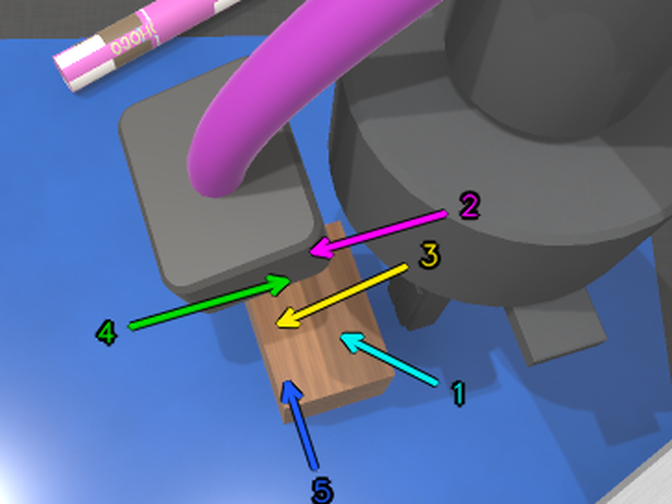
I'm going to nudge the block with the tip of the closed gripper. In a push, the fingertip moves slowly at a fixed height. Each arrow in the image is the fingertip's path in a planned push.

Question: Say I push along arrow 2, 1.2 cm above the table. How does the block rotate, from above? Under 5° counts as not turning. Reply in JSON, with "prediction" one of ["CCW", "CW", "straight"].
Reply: {"prediction": "CCW"}

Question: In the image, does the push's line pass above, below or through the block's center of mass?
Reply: Above it

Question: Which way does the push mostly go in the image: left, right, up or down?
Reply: left

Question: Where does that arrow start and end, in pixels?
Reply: From (444, 213) to (313, 251)
